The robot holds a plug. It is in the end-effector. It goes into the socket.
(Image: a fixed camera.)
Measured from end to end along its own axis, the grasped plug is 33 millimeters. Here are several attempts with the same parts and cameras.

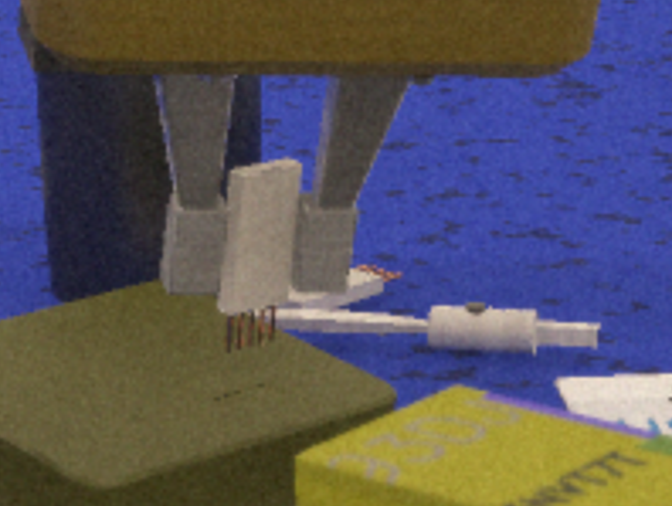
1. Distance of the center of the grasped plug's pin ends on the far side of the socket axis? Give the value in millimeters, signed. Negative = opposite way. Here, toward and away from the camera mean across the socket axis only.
-4.6
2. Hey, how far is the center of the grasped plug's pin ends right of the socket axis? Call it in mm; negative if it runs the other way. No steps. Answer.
1.4
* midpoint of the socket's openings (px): x=238, y=392
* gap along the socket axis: 10.8 mm

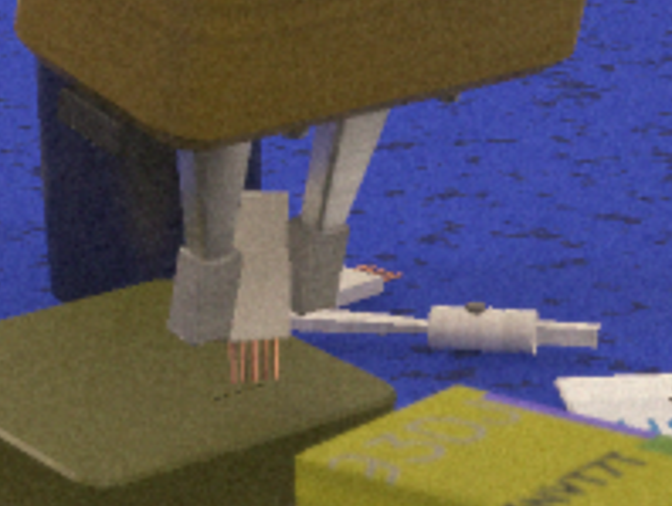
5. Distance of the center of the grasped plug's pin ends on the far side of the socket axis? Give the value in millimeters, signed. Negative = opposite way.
-3.5
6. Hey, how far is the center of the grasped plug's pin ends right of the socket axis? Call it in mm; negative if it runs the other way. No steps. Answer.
2.8
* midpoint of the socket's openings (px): x=238, y=392
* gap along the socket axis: 3.8 mm

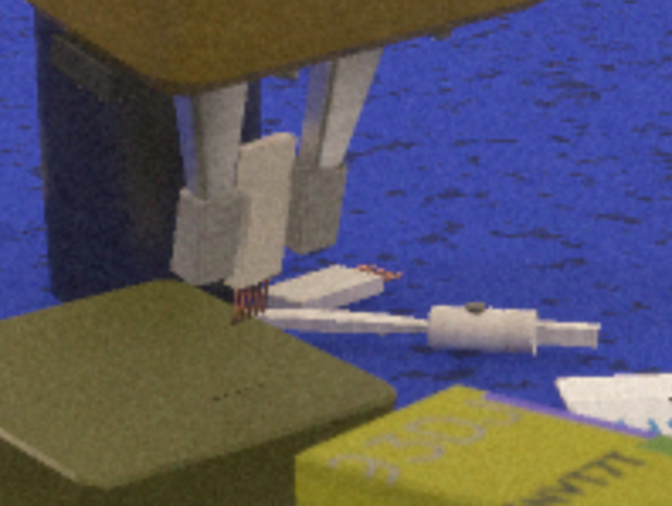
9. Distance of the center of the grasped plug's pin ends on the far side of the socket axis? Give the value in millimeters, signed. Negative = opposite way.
7.0
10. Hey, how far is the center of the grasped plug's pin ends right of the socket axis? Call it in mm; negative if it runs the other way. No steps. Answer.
1.0
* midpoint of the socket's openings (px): x=238, y=392
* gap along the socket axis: 11.3 mm

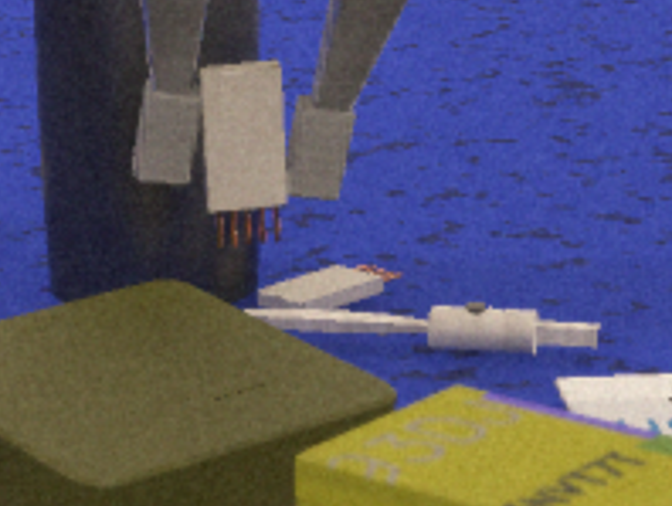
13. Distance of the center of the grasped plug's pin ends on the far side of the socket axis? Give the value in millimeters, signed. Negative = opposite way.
3.9
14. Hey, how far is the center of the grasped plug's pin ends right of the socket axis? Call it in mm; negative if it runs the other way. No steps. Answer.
0.3
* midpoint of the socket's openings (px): x=238, y=392
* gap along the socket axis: 26.7 mm

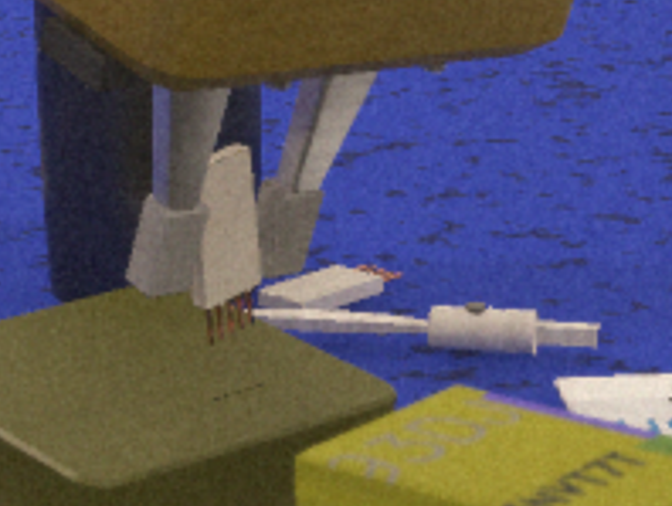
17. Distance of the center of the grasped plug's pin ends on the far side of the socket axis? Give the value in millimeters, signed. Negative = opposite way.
-1.5
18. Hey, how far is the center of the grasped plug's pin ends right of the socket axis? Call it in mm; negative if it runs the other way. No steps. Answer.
-1.8
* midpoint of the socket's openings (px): x=238, y=392
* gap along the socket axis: 11.7 mm

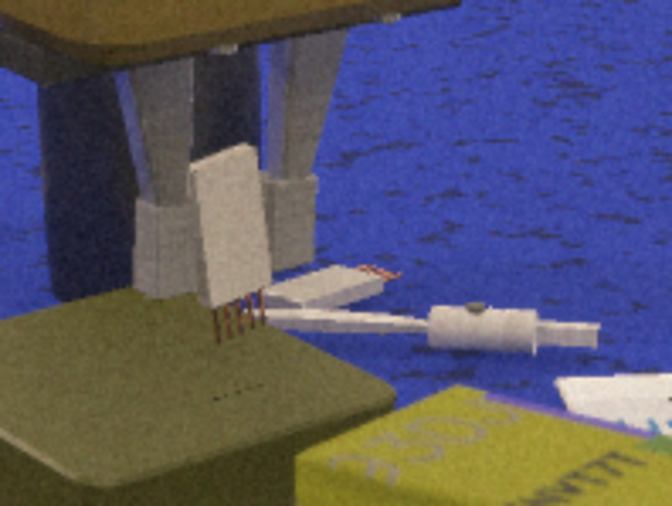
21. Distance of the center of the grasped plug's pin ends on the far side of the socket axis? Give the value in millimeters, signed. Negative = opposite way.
-1.9
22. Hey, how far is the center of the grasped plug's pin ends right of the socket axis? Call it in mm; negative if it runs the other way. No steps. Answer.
0.0
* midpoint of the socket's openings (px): x=238, y=392
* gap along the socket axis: 12.0 mm

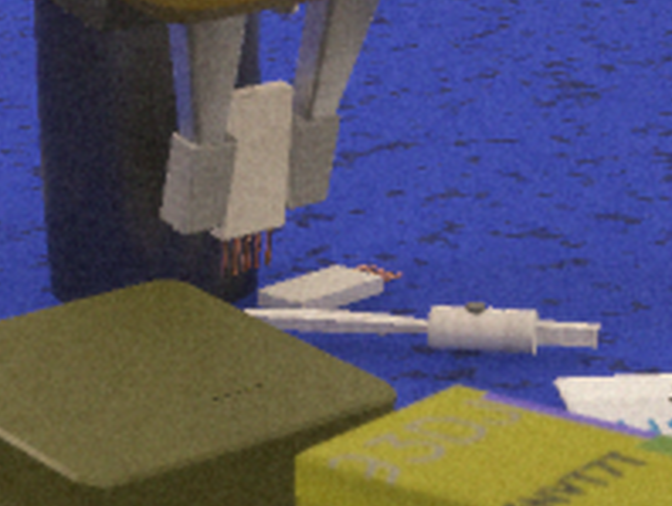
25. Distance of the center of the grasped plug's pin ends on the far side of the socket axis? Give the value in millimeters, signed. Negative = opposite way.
0.0
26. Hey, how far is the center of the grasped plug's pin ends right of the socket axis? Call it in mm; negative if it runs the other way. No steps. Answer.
0.0
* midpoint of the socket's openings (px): x=238, y=392
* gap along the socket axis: 23.2 mm

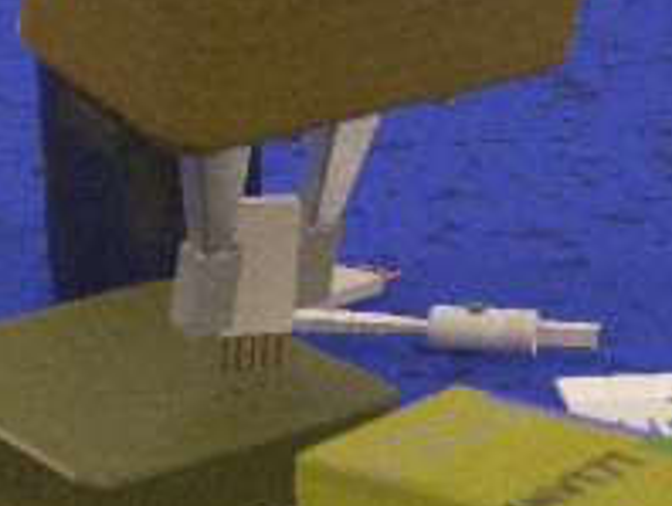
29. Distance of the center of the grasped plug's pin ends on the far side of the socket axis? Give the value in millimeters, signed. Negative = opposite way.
10.6
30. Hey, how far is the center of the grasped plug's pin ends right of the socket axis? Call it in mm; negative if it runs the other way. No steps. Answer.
1.9
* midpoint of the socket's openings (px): x=238, y=392
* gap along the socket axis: 0.2 mm
